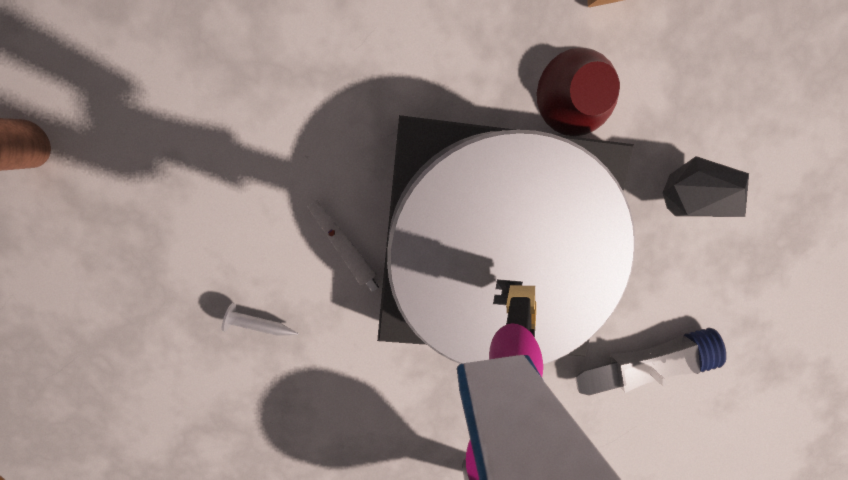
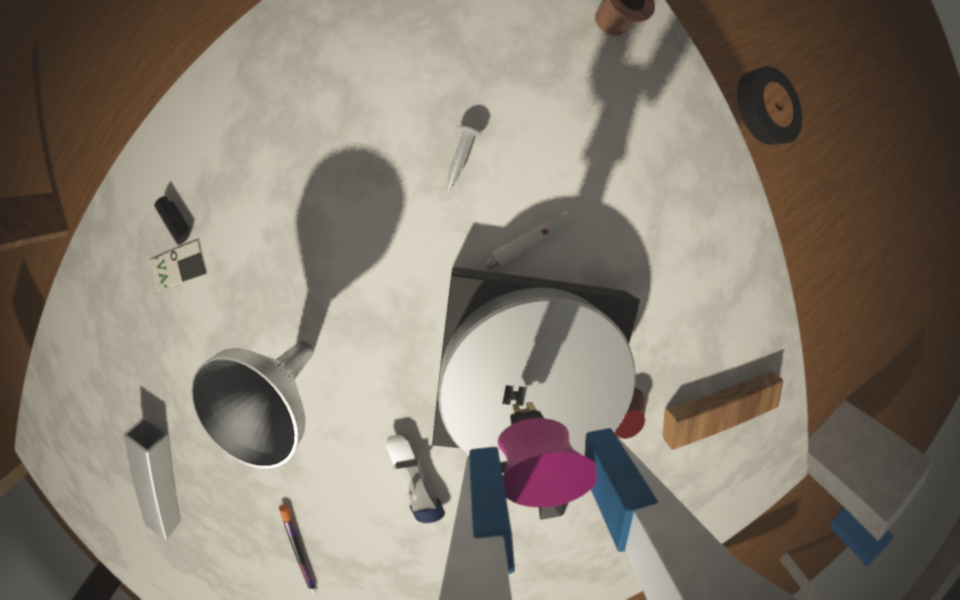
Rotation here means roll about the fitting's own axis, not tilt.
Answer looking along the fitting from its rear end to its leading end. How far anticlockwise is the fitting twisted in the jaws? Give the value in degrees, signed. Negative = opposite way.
-0.5
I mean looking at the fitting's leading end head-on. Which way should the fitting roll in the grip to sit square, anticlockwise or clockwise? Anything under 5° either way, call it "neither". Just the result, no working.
neither
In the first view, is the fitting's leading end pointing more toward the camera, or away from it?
Away
